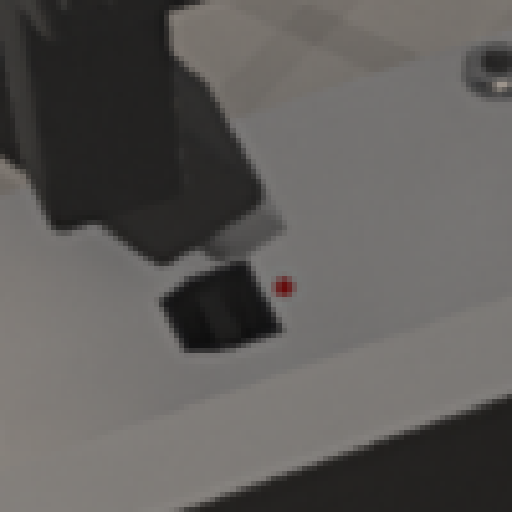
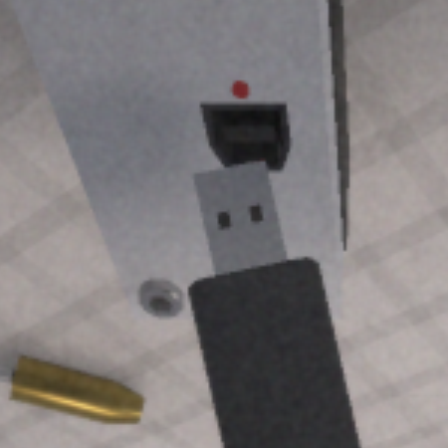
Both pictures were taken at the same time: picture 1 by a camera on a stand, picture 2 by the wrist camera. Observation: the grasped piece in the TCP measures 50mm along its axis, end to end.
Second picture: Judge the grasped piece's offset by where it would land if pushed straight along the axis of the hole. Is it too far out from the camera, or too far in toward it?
Too far in toward the camera, 2.8 mm.
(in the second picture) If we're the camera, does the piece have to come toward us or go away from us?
away from us
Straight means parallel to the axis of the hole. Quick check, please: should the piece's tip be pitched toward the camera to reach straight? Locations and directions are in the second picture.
No
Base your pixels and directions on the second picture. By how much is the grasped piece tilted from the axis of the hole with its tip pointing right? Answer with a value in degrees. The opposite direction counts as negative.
-18.8
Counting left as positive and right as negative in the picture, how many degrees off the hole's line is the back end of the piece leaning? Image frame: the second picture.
-18.8°
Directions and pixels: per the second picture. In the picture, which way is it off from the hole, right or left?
left
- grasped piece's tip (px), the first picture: (237, 216)
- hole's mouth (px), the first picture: (218, 310)
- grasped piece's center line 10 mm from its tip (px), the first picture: (191, 181)
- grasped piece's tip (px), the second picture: (233, 180)
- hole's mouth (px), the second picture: (249, 138)
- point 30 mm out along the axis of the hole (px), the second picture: (227, 331)
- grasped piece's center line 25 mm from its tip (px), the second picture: (282, 397)
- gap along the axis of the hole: 10.8 mm
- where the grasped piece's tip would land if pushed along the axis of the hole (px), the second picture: (240, 116)
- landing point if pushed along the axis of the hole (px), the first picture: (246, 296)
